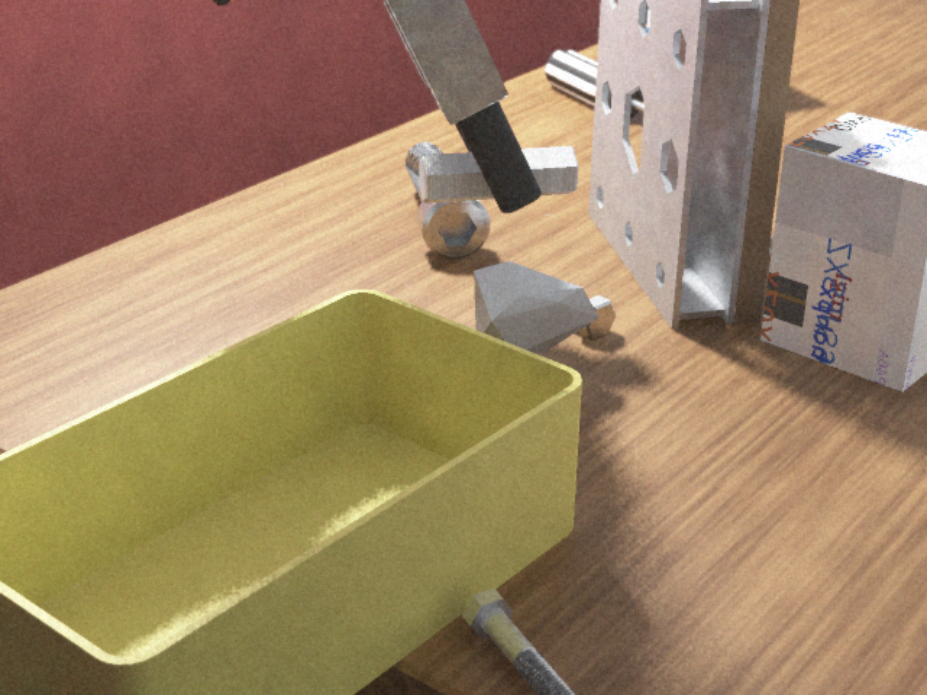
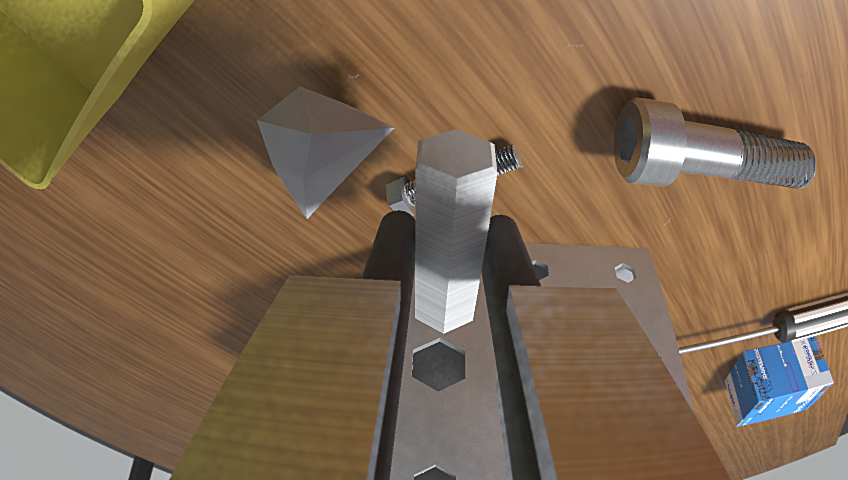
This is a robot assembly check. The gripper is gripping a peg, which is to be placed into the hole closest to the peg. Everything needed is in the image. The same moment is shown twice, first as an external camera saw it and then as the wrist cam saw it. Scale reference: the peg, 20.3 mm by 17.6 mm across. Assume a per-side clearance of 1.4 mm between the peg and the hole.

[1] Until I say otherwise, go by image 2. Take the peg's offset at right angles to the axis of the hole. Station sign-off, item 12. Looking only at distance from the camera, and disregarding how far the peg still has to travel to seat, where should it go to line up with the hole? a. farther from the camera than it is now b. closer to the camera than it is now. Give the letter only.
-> a
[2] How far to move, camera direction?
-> 1.2 mm away from the camera.
